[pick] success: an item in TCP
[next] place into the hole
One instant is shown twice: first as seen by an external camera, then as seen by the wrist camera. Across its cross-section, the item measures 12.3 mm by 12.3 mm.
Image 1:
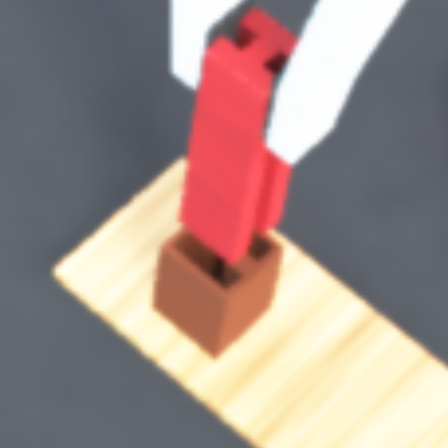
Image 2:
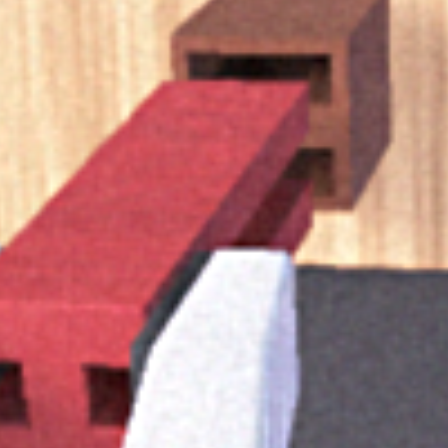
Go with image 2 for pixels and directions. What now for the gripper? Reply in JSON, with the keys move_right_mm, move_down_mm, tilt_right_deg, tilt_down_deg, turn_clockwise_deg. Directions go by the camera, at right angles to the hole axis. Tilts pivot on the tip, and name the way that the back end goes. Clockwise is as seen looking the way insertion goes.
{"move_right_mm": 0.1, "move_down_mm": 0.0, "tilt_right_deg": 0, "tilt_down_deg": 0, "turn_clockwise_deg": 0}
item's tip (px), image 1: [228, 222]
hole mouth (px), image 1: [222, 246]
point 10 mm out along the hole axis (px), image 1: [228, 215]
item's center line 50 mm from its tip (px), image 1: [259, 55]
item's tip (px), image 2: [238, 152]
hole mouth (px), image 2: [260, 124]
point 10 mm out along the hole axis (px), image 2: [234, 159]
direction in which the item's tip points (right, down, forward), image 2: [0.05, -0.31, 0.95]
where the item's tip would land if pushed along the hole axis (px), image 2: [259, 124]
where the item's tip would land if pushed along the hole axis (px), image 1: [223, 246]
